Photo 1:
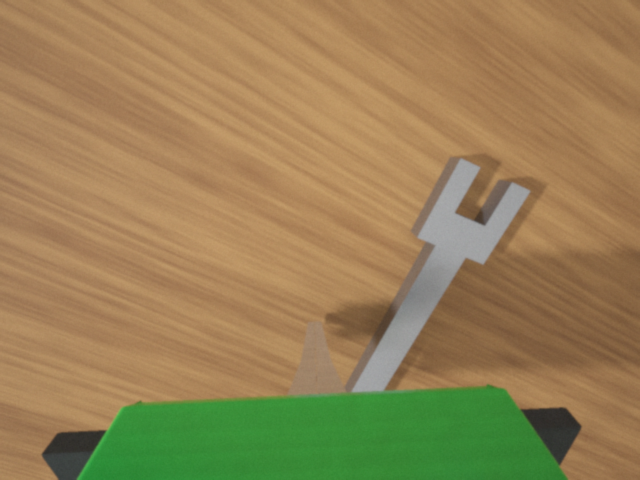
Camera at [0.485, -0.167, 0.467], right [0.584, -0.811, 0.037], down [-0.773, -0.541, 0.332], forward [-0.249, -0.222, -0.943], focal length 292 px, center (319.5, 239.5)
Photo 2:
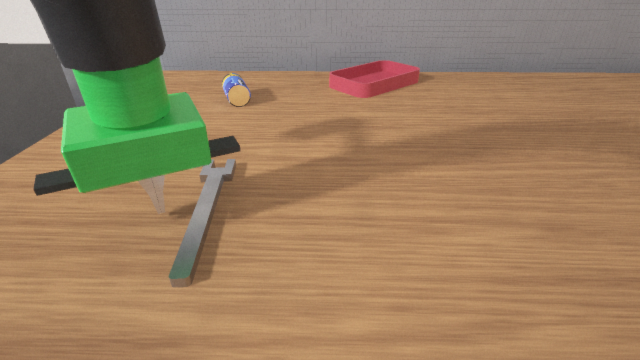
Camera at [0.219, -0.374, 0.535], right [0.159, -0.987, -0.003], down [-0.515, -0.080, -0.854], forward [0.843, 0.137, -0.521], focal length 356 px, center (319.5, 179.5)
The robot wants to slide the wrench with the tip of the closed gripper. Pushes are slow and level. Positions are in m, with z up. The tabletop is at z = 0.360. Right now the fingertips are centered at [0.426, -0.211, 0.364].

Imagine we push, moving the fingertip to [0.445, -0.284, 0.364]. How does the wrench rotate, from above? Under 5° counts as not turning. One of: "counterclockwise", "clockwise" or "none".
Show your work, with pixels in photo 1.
The push goes from [314, 325] to [469, 372].
In photo 1, it goes mostly right.
The center of mass is at [396, 331].
The push's line passes below the center of mass.
Pushing right, below the center of mass, turns it counterclockwise.
Answer: counterclockwise

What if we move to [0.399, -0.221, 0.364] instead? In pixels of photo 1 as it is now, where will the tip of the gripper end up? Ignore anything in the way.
[296, 379]

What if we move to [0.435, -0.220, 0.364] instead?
[344, 321]
